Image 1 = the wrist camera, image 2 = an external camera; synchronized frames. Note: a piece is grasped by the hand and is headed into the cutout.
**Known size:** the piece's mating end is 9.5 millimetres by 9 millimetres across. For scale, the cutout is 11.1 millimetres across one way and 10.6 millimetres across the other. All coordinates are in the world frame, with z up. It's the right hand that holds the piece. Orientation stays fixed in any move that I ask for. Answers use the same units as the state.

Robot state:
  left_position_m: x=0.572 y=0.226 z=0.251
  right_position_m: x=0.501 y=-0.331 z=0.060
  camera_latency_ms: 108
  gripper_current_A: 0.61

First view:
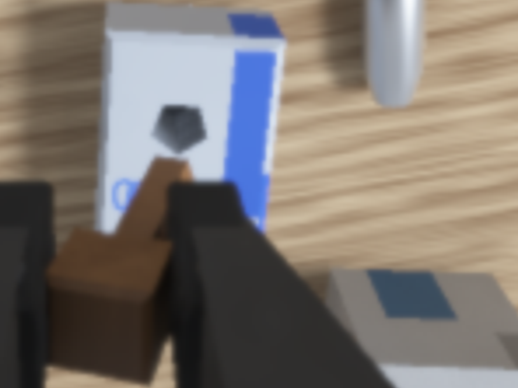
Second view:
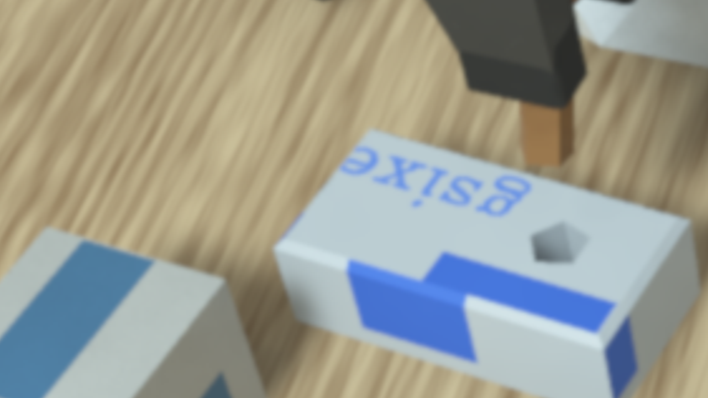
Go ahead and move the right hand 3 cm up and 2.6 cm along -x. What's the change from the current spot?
x=-0.026 y=0.000 z=0.030
